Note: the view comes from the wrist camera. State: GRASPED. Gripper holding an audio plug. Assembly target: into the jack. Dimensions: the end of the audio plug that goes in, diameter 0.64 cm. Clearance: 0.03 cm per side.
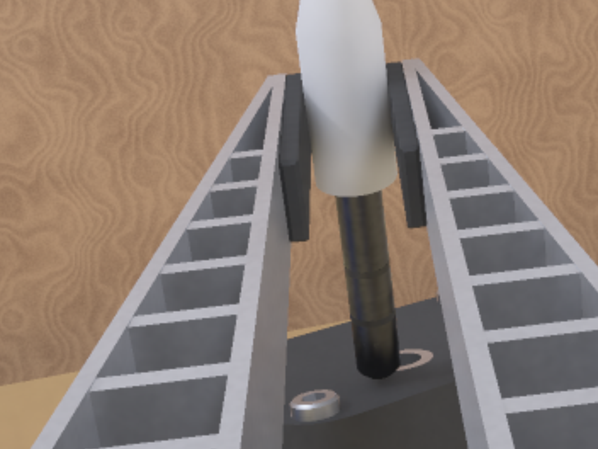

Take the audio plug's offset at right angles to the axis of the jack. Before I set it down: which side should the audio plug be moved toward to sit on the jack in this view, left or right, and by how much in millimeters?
Right, 3.0 millimeters
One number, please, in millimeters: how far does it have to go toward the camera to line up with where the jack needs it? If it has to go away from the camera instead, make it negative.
-9.5 mm
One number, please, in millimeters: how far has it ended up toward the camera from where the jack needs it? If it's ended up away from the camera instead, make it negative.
+9.5 mm
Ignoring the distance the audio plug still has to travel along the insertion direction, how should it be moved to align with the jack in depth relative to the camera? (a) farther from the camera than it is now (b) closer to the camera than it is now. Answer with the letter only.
a
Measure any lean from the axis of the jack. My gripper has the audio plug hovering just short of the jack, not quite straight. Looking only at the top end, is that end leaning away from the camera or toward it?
Toward the camera.
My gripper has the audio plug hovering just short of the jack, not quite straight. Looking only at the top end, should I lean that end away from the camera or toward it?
Away from the camera.
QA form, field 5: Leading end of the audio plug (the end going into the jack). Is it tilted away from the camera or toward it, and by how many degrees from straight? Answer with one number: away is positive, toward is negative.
19.0°
